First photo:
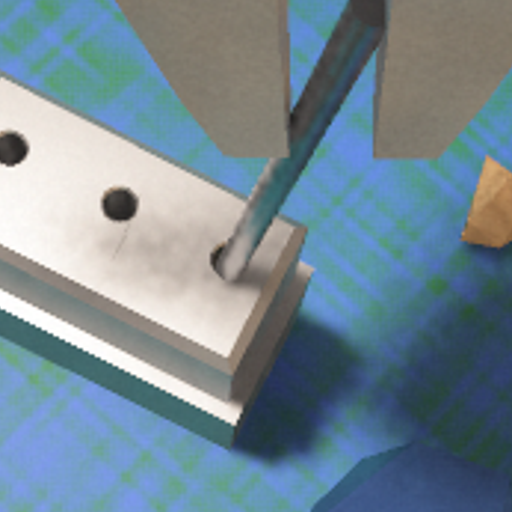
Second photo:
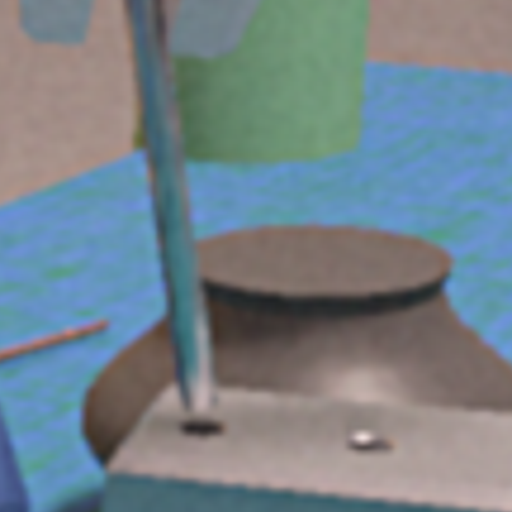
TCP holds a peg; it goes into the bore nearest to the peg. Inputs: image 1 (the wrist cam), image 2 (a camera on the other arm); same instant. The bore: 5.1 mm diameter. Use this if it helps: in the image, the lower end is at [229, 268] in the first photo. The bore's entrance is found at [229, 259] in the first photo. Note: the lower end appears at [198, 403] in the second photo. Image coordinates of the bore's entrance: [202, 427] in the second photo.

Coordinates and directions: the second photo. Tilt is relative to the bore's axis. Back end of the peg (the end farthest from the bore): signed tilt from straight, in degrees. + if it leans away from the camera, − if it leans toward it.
-3.5°
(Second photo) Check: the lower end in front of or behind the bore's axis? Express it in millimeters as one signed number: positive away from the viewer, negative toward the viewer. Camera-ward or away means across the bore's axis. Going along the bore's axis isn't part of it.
2.1
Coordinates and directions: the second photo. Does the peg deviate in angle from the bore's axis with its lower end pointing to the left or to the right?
Right
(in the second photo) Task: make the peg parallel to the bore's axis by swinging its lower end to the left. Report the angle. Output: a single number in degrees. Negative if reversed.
8.9
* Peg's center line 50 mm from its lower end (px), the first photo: [325, 91]
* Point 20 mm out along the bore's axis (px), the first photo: [233, 206]
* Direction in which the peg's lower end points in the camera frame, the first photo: [-0.27, 0.17, 0.95]
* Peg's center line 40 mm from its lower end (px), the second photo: [150, 58]
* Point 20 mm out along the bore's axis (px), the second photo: [207, 256]
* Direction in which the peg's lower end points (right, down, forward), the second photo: [0.20, 0.89, 0.40]
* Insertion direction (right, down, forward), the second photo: [0.04, 0.93, 0.38]
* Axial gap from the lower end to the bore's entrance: 2.2 mm
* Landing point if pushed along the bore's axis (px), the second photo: [198, 421]
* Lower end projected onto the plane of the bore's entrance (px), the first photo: [228, 273]
